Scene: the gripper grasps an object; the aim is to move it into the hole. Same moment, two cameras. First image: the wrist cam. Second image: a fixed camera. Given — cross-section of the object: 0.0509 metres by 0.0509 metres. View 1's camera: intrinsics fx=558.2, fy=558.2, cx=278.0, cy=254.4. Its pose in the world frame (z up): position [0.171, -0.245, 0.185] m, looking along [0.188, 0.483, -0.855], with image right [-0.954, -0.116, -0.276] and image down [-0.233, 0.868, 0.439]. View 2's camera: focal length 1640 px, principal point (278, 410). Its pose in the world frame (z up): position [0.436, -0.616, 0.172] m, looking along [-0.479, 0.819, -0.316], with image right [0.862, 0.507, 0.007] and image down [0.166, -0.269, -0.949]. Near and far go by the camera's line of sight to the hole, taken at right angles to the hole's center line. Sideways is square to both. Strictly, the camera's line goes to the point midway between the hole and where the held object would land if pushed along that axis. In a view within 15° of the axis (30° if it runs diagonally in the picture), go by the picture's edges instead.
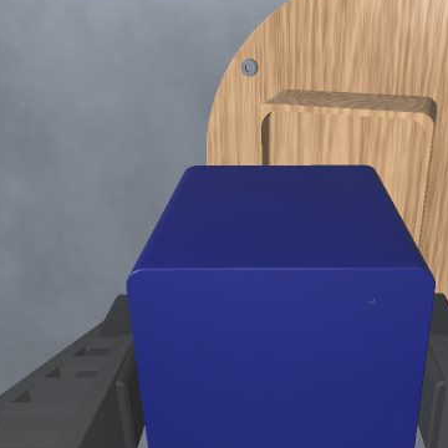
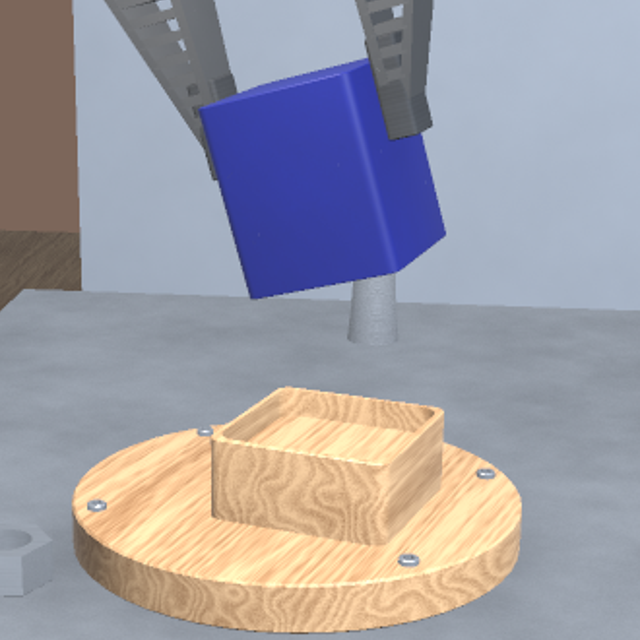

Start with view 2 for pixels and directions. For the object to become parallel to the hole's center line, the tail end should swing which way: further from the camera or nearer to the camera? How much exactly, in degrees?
Nearer, 4°
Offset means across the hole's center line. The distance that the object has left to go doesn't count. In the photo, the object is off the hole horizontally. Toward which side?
The right side
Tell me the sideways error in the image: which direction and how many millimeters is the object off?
Right, 5.3 mm
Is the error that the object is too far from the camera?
No
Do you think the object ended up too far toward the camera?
Yes
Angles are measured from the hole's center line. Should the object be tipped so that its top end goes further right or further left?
right
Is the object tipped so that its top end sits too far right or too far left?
left
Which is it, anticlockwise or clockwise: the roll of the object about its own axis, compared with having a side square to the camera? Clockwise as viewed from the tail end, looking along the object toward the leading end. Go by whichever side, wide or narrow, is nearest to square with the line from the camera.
Clockwise
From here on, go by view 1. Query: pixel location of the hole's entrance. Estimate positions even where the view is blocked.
(337, 194)
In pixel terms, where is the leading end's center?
(280, 254)
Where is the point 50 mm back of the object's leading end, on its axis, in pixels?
(280, 361)
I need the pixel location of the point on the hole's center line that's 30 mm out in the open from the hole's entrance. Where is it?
(319, 227)
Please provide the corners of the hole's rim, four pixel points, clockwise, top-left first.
(261, 109), (428, 120), (409, 273), (263, 254)
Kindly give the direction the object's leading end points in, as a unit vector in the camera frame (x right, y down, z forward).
[0.00, -0.42, 0.91]
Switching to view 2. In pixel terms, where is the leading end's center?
(350, 266)
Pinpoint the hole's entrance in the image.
(330, 422)
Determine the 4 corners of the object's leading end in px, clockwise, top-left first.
(246, 301), (307, 261), (449, 233), (398, 273)
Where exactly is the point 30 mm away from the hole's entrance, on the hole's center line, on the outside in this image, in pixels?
(331, 334)
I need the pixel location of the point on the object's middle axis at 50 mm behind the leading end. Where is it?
(309, 111)
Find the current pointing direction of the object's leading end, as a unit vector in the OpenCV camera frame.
[0.26, 0.94, 0.23]
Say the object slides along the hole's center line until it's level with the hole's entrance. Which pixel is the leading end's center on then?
(346, 426)
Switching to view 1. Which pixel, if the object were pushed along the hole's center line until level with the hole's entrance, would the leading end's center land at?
(320, 189)
